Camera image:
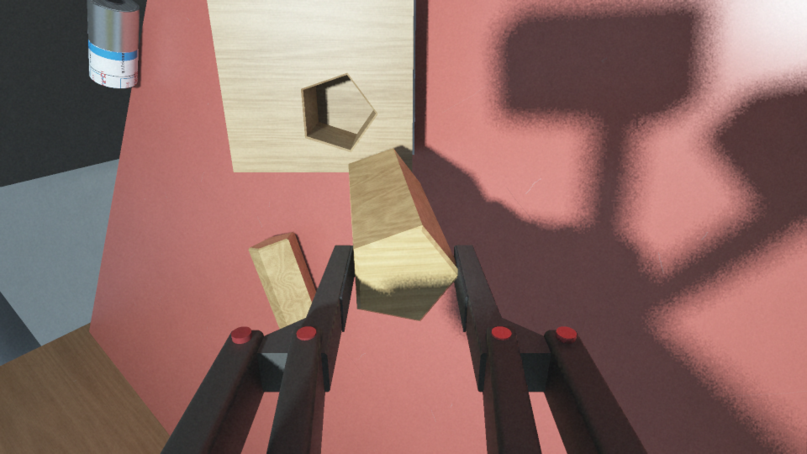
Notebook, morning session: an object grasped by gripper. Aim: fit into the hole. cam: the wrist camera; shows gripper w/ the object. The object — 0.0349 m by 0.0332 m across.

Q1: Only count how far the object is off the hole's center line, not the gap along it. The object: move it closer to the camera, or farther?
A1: Closer
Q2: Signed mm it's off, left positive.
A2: -30.0 mm
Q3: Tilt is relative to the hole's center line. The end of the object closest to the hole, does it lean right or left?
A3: It leans left.
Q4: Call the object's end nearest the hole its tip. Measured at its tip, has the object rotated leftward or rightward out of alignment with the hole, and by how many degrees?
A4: Leftward, 7°
